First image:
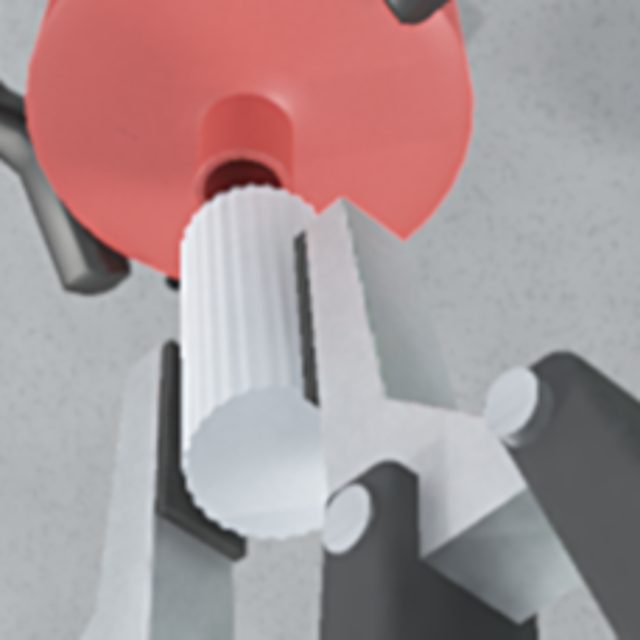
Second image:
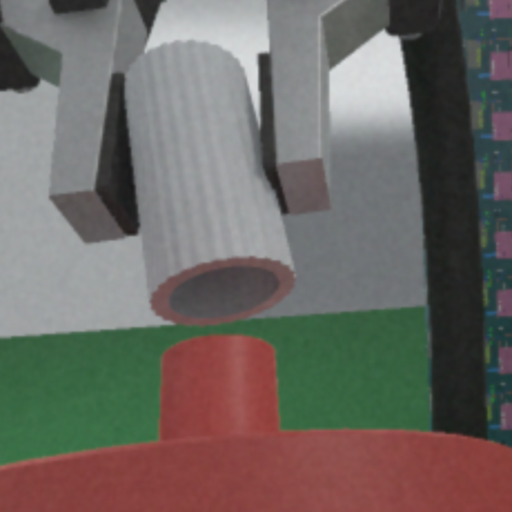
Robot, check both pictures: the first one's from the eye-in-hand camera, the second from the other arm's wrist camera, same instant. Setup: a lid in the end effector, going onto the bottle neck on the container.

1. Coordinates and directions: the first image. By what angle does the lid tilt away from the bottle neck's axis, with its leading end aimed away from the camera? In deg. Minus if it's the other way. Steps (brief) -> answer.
If it were straight, the lid would be seen about 40° from end-on
It's seen about 34° from end-on
Its back end leans 40 - 34 = 6° towards the camera, so its leading end points away from the camera
So: 6
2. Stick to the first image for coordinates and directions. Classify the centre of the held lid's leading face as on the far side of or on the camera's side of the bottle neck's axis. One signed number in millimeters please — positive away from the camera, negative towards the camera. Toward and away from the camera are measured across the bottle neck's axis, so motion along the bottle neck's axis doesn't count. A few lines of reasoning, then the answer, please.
The first image: leading end at (255, 251), bottle neck at (243, 191)
The second image: leading end at (225, 293), bottle neck at (219, 354)
Let g be the gap along the axis, d the offset away from the first image's camera, and s the offset to the right in the first image
s ≈ 1.6 mm
In the first image it looks 5.9 mm out along the axis: 0.62 g + 0.79 d - 0.01 s = 5.9
In the second image it looks 6.3 mm out along the axis: 0.94 g - 0.16 d - 0.31 s = 6.3
Solving: g = 7.5 mm, d = 1.6 mm
So: 1.6
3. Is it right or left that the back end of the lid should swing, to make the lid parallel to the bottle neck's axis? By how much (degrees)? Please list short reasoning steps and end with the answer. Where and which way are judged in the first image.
Leading end at (255, 251)
30 mm back along its center line: (276, 463)
If it were straight, that would be at (245, 496)
The difference has a component of 28.6 px right
At about 12.08 px/mm, that's 28.6 / 12.08 = 2.4 mm
Its back end leans asin(2.4 / 30) = 5° that way, so its leading end points left
So: 5° left
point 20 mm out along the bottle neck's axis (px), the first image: (235, 327)
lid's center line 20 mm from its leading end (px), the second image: (198, 146)
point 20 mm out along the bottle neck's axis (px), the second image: (217, 184)
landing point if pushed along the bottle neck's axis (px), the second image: (226, 362)
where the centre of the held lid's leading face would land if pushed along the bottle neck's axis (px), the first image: (257, 204)
